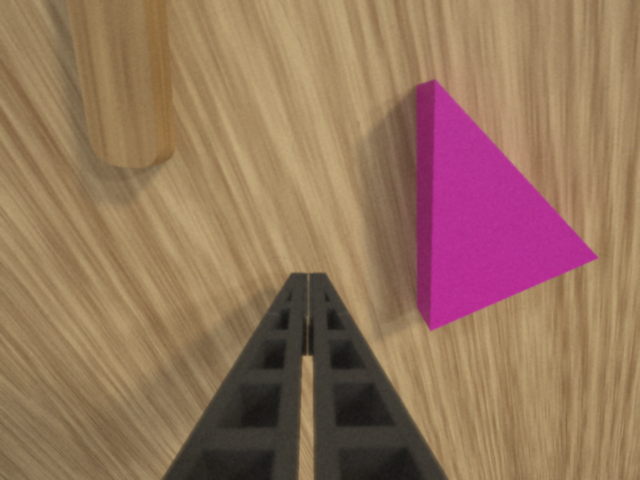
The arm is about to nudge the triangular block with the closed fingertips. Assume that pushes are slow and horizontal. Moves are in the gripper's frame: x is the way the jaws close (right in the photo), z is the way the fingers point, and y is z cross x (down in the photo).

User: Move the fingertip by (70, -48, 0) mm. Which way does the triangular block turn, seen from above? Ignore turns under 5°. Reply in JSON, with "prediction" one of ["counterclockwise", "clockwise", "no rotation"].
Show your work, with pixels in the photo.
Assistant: The push goes from (308, 289) to (542, 152).
In the photo, it goes mostly right.
The center of mass is at (478, 229).
The push's line passes above the center of mass.
Pushing right, above the center of mass, turns it clockwise.
Answer: {"prediction": "clockwise"}

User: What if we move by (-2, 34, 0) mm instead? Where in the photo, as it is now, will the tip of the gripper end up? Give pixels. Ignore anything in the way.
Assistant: (302, 363)

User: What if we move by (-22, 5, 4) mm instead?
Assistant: (247, 295)

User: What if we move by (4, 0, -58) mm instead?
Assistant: (329, 470)

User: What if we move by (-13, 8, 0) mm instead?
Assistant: (271, 307)
